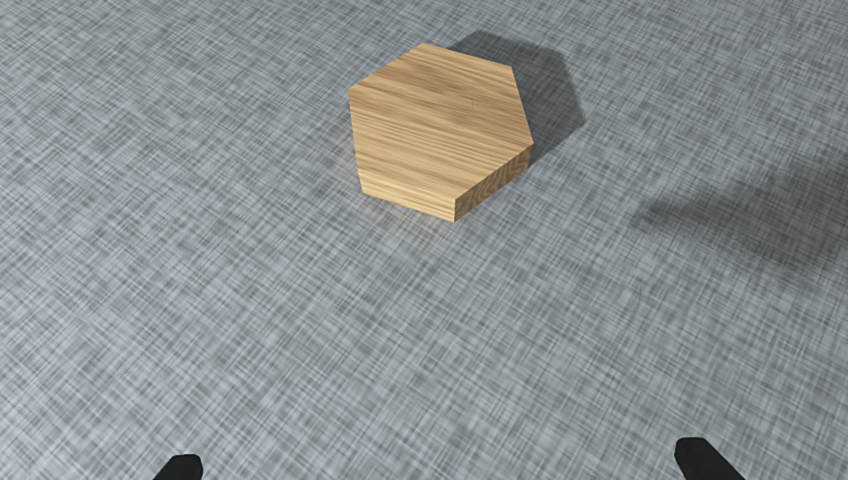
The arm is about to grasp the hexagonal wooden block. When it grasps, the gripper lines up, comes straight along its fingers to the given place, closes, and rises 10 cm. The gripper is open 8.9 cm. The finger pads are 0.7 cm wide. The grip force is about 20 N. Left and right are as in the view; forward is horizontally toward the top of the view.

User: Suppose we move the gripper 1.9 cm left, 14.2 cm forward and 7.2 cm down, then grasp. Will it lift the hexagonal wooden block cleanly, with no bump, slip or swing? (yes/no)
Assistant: no
